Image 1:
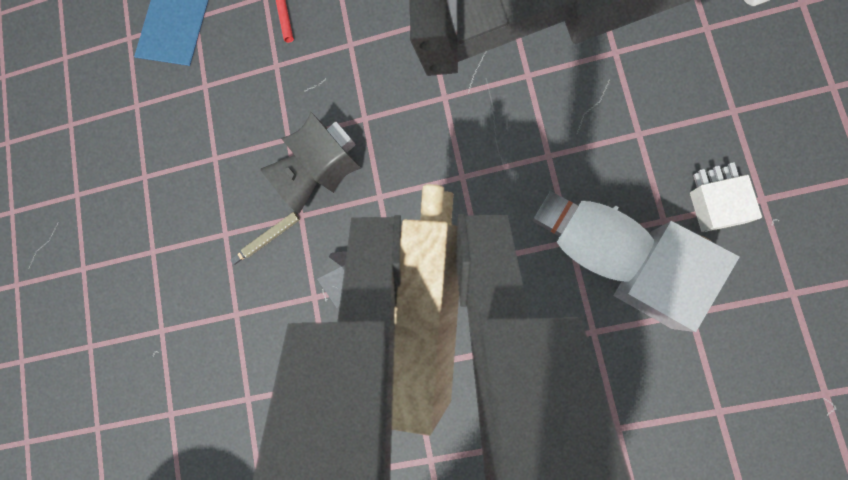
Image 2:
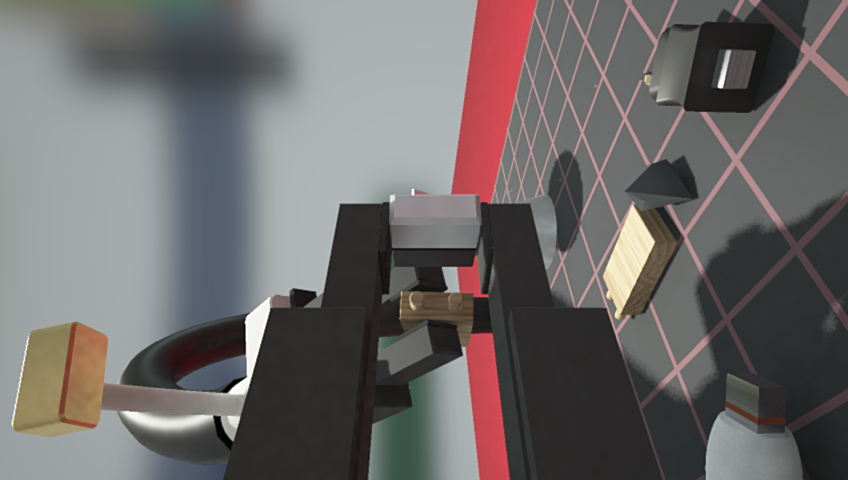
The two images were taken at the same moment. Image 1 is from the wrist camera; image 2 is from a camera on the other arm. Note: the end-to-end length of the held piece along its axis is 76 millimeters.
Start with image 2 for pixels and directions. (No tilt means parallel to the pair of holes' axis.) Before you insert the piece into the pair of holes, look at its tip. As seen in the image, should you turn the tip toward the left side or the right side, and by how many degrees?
The right side, 2 degrees
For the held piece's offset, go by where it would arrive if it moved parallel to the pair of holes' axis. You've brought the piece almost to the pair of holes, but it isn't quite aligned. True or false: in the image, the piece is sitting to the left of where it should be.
False
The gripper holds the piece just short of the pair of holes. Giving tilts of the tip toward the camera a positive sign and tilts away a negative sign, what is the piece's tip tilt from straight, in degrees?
+6°
